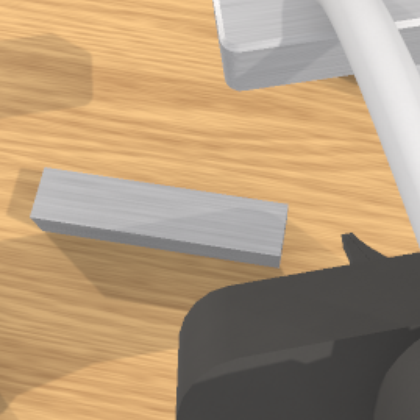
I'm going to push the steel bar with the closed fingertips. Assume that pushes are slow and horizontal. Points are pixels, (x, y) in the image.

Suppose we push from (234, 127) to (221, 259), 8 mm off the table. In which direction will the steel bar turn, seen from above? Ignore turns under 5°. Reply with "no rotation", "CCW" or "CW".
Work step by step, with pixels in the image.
In the image, it goes mostly down.
The center of mass is at (162, 217).
The push's line passes right of the center of mass.
Pushing down, right of the center of mass, turns it clockwise.
Answer: CW
